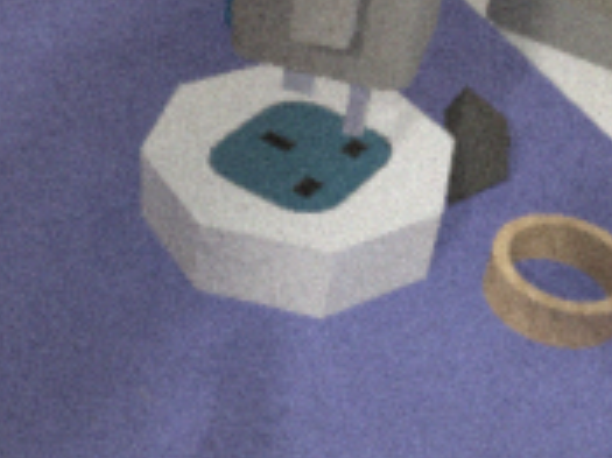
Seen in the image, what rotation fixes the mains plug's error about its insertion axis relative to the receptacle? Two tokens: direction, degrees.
clockwise 18
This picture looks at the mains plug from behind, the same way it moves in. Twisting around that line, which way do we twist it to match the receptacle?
Clockwise.
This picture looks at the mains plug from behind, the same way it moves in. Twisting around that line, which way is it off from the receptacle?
Counterclockwise.
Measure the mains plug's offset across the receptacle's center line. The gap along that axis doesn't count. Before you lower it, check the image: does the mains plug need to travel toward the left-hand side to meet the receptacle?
Yes
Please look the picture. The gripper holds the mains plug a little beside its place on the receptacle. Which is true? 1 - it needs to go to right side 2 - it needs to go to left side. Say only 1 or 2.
2
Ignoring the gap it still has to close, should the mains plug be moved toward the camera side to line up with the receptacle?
No
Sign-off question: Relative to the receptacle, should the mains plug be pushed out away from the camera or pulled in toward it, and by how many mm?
Out away from the camera, 3.0 mm
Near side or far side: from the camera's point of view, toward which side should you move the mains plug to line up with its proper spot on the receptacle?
Far side
